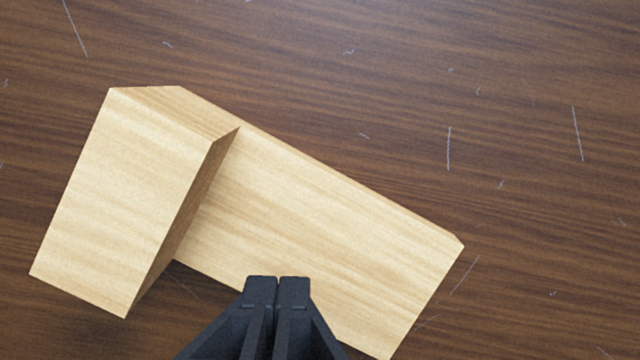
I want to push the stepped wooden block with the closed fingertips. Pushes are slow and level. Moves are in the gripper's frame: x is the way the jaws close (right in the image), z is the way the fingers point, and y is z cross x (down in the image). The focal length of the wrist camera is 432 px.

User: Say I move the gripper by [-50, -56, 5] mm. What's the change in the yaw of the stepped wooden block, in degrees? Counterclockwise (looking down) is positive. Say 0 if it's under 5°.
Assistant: 0

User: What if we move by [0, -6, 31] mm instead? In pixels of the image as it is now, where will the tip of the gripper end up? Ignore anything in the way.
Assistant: [285, 242]

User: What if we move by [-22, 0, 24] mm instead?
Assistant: [225, 262]
